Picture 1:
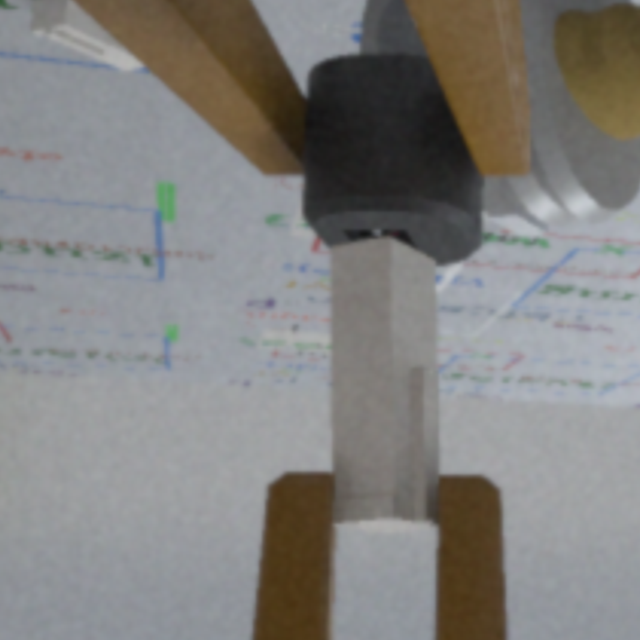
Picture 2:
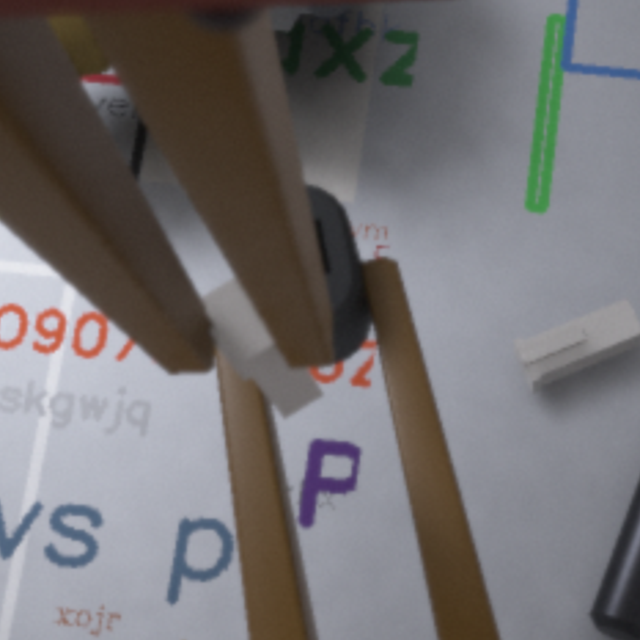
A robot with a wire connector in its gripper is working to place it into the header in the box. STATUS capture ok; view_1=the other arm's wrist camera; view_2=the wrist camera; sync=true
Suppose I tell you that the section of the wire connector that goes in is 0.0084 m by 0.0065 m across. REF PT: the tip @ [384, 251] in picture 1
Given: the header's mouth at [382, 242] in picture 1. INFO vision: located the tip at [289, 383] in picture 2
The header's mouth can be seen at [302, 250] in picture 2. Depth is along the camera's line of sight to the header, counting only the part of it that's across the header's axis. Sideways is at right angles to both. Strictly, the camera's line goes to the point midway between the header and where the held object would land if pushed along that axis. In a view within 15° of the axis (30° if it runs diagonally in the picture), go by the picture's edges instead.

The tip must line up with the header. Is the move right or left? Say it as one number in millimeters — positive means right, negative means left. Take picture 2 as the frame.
9.7
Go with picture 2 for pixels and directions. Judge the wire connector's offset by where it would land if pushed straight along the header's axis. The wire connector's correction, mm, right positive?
9.7 mm
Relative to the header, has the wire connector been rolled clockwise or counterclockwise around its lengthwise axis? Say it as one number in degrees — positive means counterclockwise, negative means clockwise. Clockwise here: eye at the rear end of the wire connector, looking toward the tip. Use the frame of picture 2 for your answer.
20
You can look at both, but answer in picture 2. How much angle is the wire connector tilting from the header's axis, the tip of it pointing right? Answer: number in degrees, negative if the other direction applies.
2
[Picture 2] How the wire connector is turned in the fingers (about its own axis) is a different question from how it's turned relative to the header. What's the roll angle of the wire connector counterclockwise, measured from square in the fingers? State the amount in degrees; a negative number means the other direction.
29
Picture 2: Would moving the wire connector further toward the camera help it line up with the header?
No
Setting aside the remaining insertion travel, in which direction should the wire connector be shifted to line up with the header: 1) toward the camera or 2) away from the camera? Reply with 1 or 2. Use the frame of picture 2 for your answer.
2
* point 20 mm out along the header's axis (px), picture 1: [376, 420]
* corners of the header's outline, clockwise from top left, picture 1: [342, 230], [406, 230], [420, 253], [359, 253]
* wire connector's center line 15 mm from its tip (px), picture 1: [386, 406]
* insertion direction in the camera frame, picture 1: [0.00, -0.99, 0.16]
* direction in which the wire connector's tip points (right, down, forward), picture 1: [-0.04, -0.99, 0.16]
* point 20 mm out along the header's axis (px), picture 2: [278, 188]
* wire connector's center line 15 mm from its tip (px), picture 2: [264, 347]
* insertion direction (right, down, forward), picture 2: [-0.01, 0.16, 0.99]
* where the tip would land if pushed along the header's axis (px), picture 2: [298, 399]
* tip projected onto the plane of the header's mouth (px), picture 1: [386, 173]
